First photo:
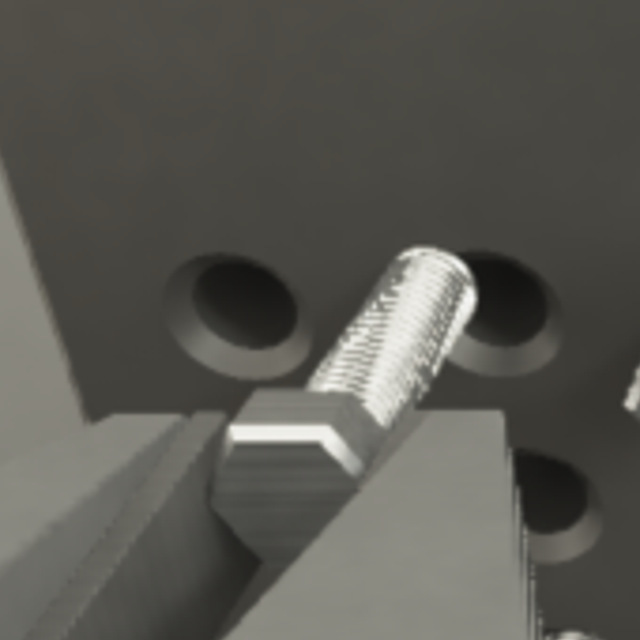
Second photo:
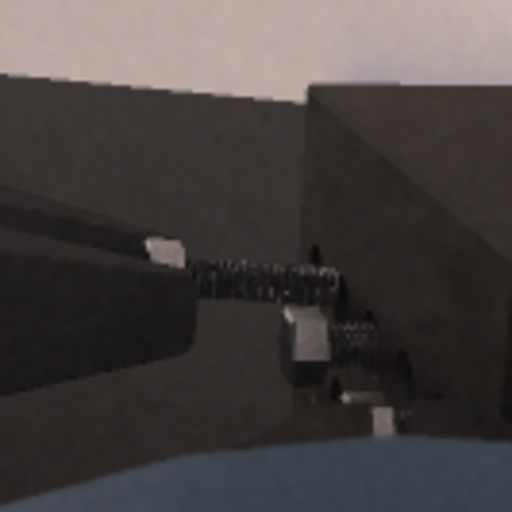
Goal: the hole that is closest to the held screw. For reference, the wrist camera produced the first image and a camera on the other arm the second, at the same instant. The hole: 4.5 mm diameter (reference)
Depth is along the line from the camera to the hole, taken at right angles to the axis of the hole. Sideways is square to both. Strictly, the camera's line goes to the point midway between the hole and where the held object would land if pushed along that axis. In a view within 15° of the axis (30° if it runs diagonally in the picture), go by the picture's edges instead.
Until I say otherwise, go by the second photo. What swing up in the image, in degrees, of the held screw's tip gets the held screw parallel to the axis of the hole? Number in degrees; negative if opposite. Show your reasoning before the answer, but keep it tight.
Tip at (333, 286)
10 mm back along its center line: (232, 280)
If it were straight, that would be at (232, 288)
The difference has a component of 7.7 px up in the image
At about 10.57 px/mm, that's 7.7 / 10.57 = 0.7 mm
Its rear end leans asin(0.7 / 10) = 4° that way, so its tip points down in the image
Answer: 4
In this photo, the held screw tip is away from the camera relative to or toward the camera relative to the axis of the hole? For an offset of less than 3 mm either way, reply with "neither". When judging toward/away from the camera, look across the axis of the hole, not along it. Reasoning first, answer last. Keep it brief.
The second photo: tip at (333, 286), hole at (341, 308)
The first photo: tip at (432, 287), hole at (490, 314)
Let g be the gap along the axis, d the offset away from the second photo's camera, and s the offset downward in the second photo
s ≈ -2.1 mm
In the second photo it looks 0.7 mm out along the axis: 0.97 g + 0.24 d = 0.7
In the first photo it looks -2.6 mm across the axis (right is positive): -0.66 d + 0.75 s = -2.6
Solving: g = 0.3 mm, d = 1.6 mm
Answer: neither
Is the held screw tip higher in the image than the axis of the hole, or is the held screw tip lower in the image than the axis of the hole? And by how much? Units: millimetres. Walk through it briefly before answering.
Tip at (333, 286), hole at (341, 308)
Gap along the axis ≈ 0.3 mm
Pushed straight in, it lands at (336, 286)
Its miss has a component of 22.1 px up in the image
Scale that way ≈ 10.42 px/mm
Offset = 22.1 / 10.42 = 2.1 mm
Answer: Higher, 2.1 mm
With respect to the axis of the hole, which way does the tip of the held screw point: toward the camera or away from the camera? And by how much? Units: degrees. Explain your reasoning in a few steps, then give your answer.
If it were straight, the held screw would be seen about 76° from end-on
It's seen about 75° from end-on
Its rear end leans 76 - 75 = 1° toward the camera, so its tip points away from the camera
Answer: Away, 1°
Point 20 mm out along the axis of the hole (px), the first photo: (356, 589)
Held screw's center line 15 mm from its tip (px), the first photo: (321, 458)
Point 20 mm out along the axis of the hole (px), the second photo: (132, 313)
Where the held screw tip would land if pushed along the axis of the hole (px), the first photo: (434, 284)
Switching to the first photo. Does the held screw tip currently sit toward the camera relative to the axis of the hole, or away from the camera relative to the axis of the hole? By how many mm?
Toward, 0.2 mm
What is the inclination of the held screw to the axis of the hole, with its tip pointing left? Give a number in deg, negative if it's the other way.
-2
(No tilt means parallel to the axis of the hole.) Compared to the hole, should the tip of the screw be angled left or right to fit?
Left.
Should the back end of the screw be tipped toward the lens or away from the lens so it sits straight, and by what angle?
Away from the lens, 4°
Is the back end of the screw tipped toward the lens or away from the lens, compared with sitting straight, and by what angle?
Toward the lens, 4°
